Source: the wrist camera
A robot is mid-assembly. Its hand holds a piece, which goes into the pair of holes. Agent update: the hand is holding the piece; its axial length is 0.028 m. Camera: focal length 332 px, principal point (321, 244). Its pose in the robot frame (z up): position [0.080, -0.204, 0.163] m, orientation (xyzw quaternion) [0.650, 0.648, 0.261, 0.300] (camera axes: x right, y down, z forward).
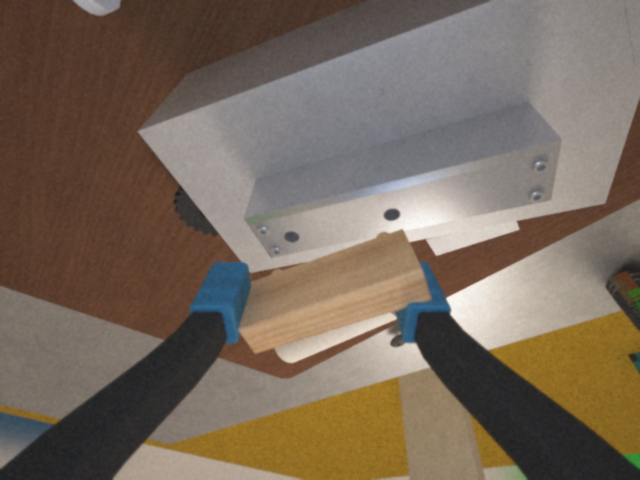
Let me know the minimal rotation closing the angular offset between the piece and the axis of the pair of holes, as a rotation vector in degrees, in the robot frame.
[3, 17, 0]
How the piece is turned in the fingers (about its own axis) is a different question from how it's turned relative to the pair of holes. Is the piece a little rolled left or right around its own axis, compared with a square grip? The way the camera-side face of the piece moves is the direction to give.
Left
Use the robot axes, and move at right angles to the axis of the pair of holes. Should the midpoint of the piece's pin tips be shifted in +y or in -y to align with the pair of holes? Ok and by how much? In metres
+y, 0.0031 m
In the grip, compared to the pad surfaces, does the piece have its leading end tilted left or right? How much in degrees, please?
0°
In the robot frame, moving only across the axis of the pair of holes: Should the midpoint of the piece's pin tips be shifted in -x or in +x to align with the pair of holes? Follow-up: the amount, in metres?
-x, 0.0012 m
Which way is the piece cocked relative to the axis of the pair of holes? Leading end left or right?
Left
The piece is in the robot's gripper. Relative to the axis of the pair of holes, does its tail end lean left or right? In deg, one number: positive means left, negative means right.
-3
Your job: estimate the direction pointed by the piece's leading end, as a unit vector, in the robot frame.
[0.29, -0.05, -0.95]
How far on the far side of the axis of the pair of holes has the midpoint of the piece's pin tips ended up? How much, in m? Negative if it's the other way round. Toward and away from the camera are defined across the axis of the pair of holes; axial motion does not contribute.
0.0012
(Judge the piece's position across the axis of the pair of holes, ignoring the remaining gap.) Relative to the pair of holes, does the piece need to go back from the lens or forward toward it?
Forward toward the lens, 1.2 mm.
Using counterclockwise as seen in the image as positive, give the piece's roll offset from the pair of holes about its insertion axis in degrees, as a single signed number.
3
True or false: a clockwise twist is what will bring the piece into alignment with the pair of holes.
True
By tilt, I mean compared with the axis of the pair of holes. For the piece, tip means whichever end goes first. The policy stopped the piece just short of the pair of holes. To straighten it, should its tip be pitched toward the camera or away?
Its tip should be pitched toward the camera.
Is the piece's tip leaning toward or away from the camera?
It's leaning away from the camera.
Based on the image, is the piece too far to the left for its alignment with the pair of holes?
Yes
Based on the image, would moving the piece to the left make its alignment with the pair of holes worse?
Yes
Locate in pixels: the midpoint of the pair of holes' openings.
(339, 226)
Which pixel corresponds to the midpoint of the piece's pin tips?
(329, 256)
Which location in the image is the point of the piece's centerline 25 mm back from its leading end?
(331, 308)
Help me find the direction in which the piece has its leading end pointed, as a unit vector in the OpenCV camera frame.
[0.00, -0.49, 0.87]
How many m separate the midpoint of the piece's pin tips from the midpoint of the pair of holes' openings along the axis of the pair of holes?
0.0127 m
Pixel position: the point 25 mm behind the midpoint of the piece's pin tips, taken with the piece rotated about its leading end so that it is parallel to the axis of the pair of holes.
(326, 327)
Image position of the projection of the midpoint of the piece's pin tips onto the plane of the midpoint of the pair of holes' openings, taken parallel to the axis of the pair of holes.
(330, 228)
